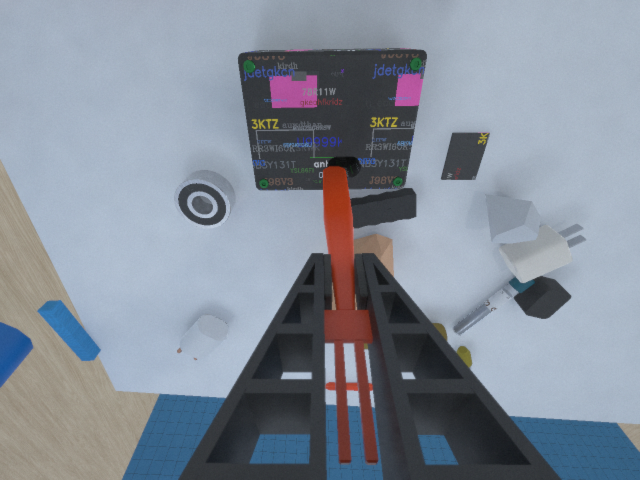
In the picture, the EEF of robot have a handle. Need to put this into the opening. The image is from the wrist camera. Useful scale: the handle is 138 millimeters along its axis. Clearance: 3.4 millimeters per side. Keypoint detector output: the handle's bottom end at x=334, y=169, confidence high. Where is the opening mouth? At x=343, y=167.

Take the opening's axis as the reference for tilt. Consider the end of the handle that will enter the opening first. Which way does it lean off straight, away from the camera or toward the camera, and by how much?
Toward the camera, 4°
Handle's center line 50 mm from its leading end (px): x=338, y=219
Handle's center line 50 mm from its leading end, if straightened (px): x=340, y=211
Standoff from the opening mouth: 2.3 mm
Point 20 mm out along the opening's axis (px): x=346, y=181
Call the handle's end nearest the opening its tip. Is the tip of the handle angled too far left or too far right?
Too far right
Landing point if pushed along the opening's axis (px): x=333, y=167
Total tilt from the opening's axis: 4°
